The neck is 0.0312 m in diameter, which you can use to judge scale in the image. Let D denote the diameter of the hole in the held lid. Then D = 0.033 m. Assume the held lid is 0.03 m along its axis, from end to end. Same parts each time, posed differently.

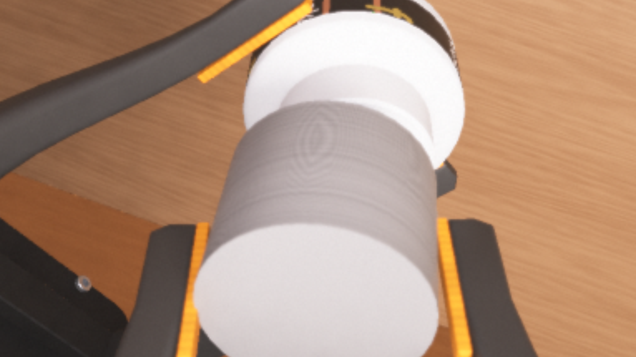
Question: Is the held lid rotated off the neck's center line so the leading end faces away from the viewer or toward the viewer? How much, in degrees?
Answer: 0 degrees
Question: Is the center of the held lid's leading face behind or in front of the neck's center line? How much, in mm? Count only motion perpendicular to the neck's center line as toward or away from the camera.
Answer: 3.2 mm in front
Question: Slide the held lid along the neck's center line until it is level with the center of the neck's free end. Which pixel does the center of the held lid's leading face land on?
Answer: (333, 153)

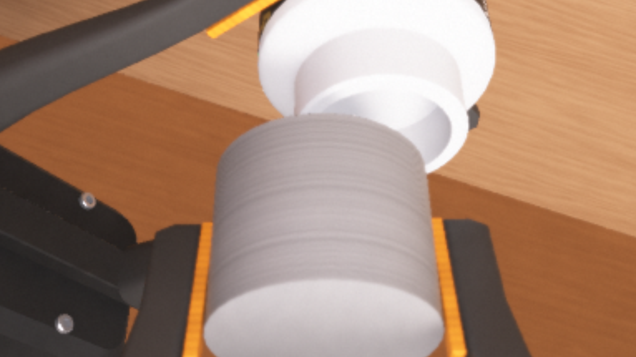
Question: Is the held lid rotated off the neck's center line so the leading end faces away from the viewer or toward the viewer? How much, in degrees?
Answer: 0 degrees
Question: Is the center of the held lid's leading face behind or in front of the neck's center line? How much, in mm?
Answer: 2.0 mm behind
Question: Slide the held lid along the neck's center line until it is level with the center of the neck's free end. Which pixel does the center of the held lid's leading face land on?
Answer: (320, 146)

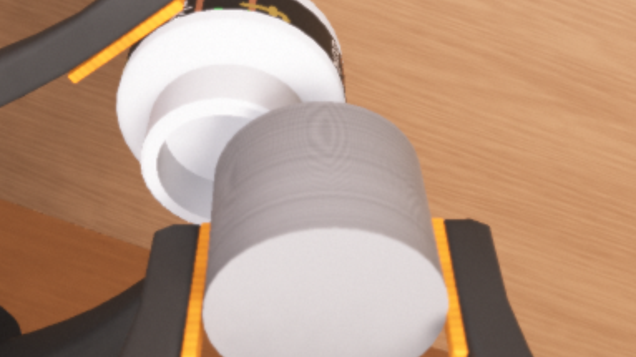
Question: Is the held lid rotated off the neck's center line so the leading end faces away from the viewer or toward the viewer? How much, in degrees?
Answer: 0 degrees
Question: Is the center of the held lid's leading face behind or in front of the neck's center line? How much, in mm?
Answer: 1.5 mm in front
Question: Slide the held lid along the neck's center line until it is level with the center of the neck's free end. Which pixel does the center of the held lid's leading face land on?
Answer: (317, 168)

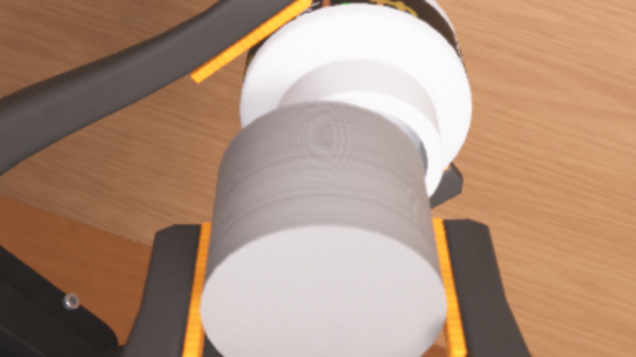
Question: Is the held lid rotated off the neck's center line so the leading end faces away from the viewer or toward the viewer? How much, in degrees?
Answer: 2 degrees toward
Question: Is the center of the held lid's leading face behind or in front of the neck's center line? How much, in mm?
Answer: 1.9 mm behind
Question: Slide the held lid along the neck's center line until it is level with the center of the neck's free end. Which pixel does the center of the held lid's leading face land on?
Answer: (321, 175)

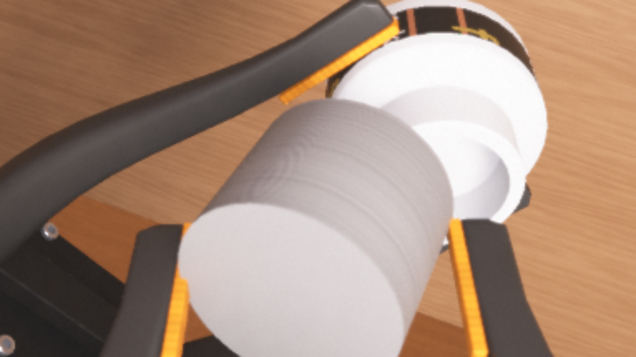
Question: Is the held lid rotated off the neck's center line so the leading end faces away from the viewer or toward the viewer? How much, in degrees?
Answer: 5 degrees away
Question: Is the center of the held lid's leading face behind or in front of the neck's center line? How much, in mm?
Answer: 8.2 mm in front
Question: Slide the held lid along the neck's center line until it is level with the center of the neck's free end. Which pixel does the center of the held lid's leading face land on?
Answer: (353, 162)

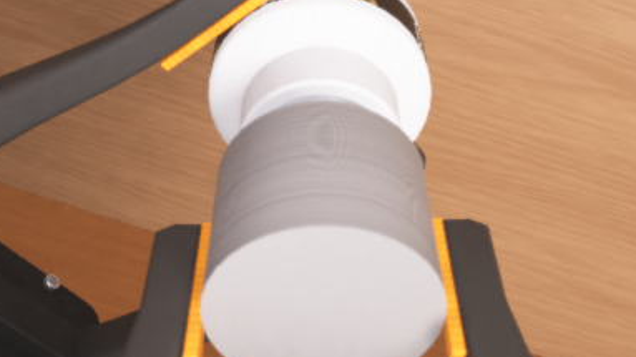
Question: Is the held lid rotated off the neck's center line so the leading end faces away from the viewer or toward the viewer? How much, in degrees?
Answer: 0 degrees
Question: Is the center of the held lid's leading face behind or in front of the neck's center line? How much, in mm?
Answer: 0.0 mm
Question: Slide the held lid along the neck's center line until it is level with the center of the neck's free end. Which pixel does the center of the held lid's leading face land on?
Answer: (320, 150)

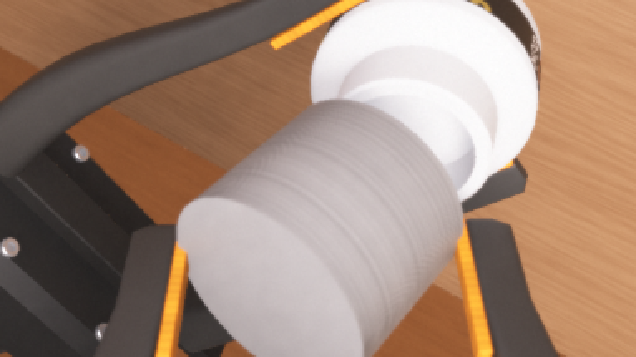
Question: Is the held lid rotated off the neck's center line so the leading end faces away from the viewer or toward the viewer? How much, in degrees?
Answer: 5 degrees toward
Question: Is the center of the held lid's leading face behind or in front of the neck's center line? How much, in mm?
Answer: 2.3 mm behind
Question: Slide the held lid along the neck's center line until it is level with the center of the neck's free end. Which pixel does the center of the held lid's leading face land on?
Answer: (382, 154)

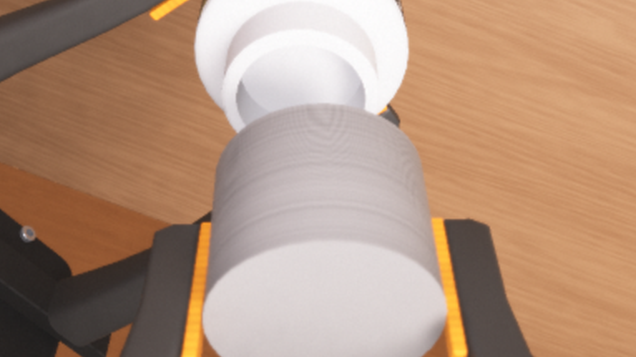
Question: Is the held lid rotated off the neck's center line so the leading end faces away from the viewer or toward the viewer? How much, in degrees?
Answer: 4 degrees toward
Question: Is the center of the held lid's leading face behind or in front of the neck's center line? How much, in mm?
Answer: 2.6 mm behind
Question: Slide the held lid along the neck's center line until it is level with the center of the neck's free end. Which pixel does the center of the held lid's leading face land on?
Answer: (318, 111)
